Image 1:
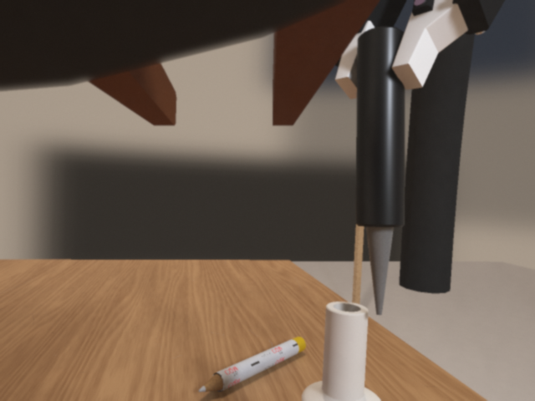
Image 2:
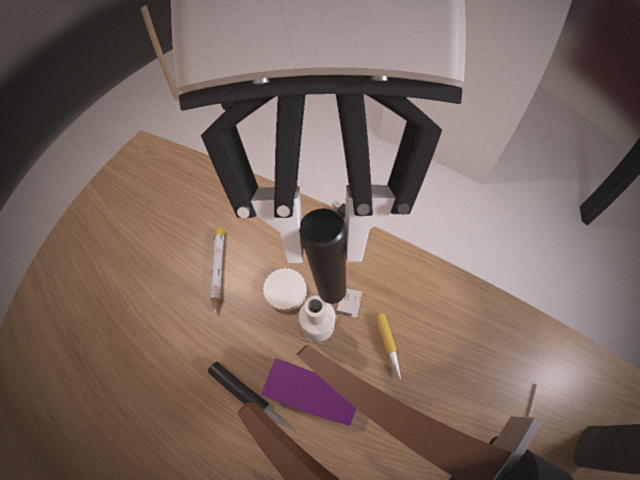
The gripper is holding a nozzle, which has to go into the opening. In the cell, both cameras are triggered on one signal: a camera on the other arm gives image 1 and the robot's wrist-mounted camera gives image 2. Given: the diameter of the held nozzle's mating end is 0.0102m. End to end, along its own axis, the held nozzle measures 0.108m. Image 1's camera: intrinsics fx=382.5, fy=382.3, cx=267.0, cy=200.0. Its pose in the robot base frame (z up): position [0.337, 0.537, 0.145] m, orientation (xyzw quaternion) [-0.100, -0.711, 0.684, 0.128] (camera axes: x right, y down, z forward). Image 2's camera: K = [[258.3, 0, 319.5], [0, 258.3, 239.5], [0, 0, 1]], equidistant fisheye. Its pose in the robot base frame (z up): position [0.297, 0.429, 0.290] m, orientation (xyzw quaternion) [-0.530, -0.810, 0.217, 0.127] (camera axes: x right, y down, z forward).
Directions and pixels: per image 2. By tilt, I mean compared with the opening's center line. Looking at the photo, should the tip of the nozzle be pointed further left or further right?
It should be pointed further left.

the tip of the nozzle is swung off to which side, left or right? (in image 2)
right

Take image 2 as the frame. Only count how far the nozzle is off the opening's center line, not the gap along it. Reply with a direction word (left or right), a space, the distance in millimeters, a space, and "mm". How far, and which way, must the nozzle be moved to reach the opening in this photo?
left 15 mm

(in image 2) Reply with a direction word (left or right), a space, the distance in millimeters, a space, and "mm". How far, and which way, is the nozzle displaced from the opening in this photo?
right 15 mm

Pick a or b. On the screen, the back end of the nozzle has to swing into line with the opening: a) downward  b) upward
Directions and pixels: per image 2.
a

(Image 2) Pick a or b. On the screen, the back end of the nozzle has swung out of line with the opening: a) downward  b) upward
b
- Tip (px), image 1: [379, 314]
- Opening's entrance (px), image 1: [347, 307]
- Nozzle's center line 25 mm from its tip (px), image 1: [379, 248]
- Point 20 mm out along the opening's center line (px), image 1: [349, 258]
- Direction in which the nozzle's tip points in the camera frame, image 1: [-0.02, 1.00, -0.04]
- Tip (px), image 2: [334, 305]
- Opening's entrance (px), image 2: [315, 306]
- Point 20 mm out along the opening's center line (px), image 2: [313, 298]
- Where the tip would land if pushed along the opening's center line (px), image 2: [334, 305]
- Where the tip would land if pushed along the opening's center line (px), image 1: [378, 317]

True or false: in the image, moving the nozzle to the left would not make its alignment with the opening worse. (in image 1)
True

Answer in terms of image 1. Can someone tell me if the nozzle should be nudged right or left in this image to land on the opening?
It should be nudged left.
